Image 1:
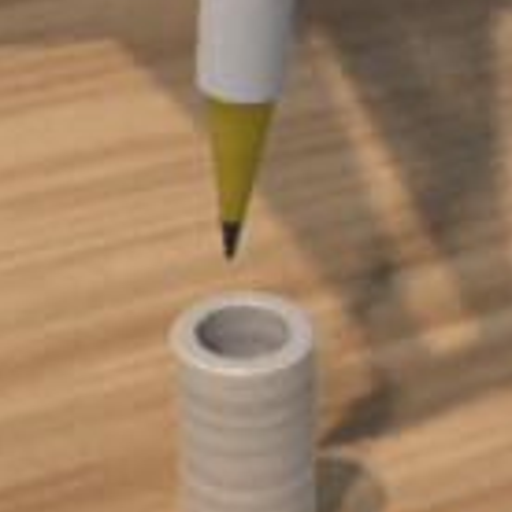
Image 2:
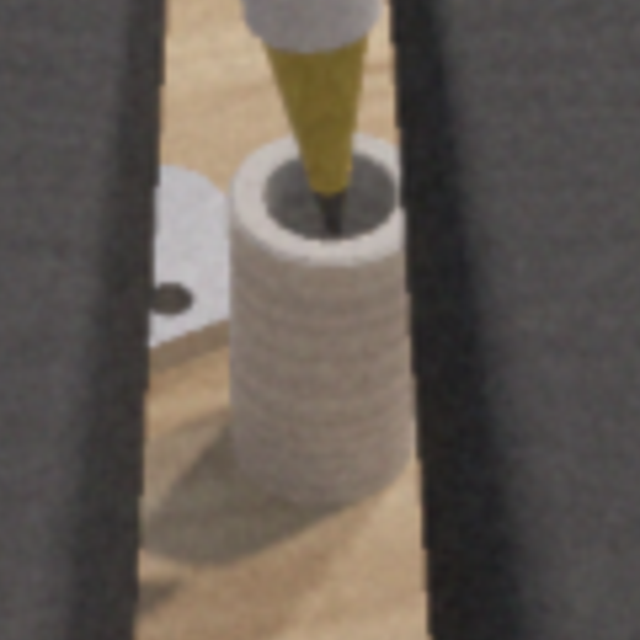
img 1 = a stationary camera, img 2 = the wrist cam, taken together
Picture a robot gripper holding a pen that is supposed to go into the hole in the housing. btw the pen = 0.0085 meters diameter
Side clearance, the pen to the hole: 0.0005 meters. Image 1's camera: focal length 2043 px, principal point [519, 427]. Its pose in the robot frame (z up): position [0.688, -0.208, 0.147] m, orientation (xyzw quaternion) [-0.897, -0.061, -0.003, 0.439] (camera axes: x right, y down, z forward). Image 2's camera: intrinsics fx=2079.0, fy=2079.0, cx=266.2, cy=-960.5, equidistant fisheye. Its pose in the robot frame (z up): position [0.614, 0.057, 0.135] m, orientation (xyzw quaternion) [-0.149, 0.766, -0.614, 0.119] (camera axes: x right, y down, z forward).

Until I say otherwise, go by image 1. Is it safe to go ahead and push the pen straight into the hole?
Not yet. Swing the pen's back end 5° left, pivoting on its lower end. Move the pen 1.2 mm right and 7.6 mm to the near side. Then slide it straight in.
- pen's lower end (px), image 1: [229, 257]
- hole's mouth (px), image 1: [243, 329]
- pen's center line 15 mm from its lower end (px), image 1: [237, 127]
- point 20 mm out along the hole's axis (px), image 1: [238, 155]
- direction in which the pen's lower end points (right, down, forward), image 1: [-0.14, 0.79, 0.60]
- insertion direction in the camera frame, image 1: [-0.06, 0.79, 0.61]
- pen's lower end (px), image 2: [334, 232]
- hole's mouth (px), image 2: [329, 192]
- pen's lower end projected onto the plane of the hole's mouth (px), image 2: [333, 268]
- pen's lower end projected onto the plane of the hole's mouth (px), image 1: [230, 286]
